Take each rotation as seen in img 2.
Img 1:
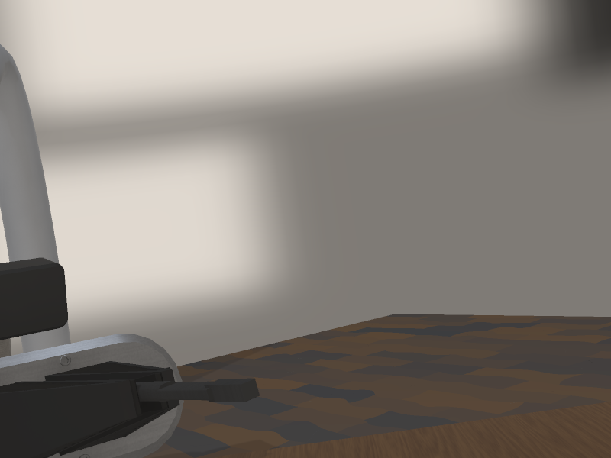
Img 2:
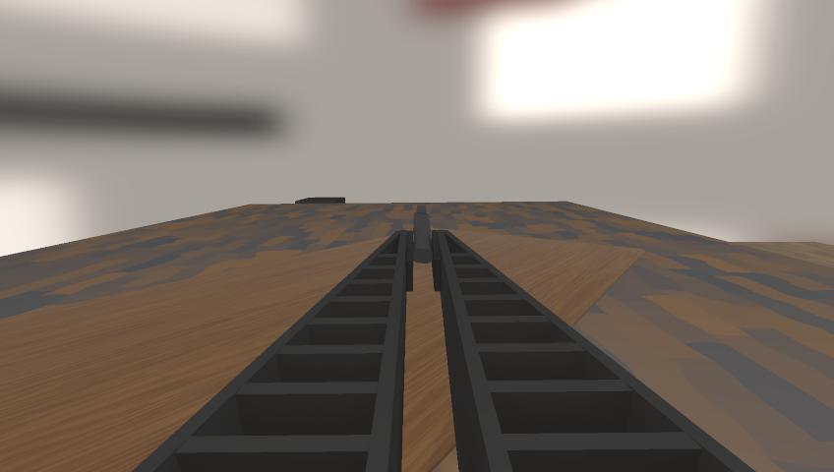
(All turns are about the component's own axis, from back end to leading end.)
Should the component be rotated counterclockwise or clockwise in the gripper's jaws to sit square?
Counterclockwise
